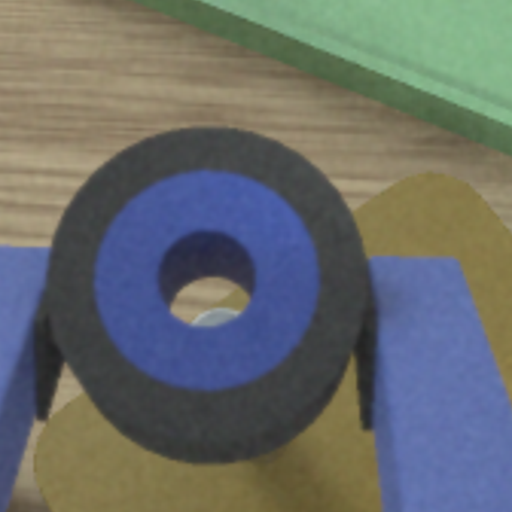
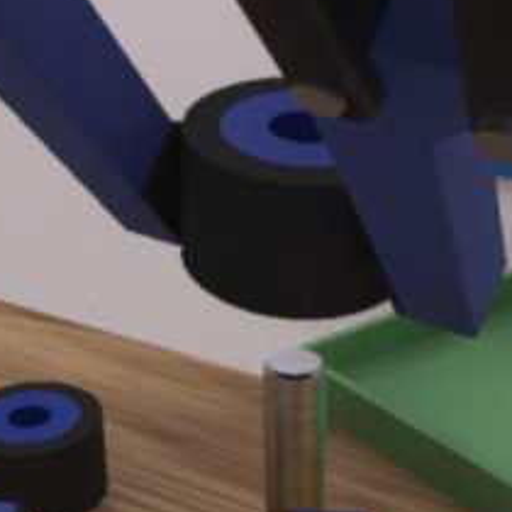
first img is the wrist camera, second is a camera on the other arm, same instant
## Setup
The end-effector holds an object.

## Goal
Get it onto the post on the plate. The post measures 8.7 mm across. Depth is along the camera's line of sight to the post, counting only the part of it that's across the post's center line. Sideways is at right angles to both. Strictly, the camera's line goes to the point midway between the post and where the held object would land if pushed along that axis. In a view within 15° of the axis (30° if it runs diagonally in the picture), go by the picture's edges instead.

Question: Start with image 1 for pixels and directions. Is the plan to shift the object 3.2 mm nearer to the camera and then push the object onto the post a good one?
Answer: No. That move goes the wrong way. Swing the object's top 3.4° to the left and 7.7° further from the camera, pivoting on its lower end. Move the object 3.2 mm further from the camera. Then guide it straight on.
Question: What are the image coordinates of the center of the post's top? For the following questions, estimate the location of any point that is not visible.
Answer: [219, 341]
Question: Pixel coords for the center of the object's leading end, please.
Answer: [212, 320]
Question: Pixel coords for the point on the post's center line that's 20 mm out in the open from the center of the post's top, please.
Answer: [194, 285]
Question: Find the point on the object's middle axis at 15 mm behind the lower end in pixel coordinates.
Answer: [207, 286]
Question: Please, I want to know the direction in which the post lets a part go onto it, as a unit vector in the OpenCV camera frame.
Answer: [0.11, 0.44, 0.89]
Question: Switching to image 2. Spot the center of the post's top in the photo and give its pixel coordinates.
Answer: [294, 361]
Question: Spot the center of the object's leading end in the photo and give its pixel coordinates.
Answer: [296, 259]
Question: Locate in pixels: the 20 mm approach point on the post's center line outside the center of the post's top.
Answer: [295, 226]
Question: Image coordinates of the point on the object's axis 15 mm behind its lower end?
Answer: [304, 154]
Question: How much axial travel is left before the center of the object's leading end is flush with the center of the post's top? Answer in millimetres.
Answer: 16.7 mm
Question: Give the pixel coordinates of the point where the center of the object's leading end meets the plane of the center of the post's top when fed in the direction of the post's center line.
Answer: [296, 372]
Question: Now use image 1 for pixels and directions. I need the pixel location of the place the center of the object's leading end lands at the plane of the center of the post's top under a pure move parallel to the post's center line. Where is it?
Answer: [231, 364]
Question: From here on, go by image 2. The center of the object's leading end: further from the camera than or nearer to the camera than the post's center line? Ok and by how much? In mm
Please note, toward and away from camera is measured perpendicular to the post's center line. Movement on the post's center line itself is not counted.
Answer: nearer, 3.2 mm
